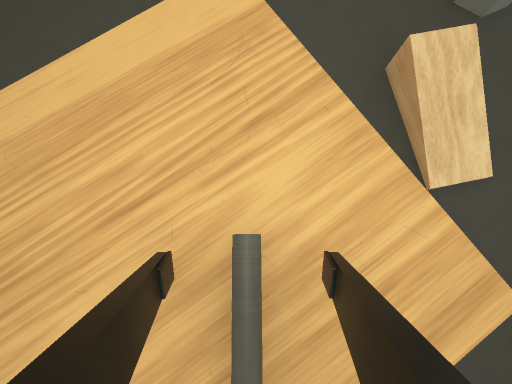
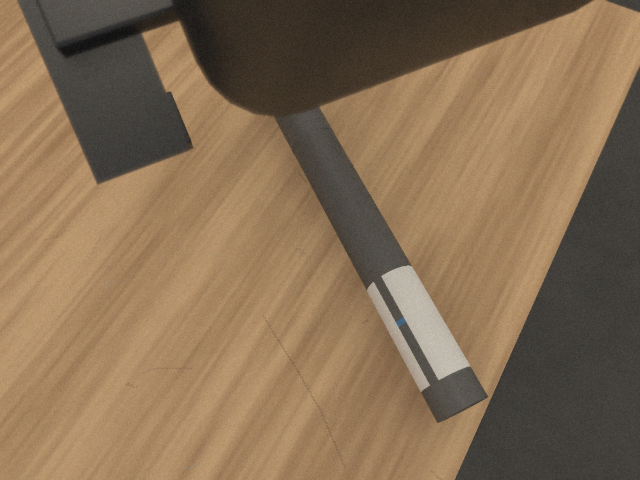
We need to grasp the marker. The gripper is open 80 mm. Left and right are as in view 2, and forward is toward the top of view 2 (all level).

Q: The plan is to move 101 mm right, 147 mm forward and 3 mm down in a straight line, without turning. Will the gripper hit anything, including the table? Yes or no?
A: Yes
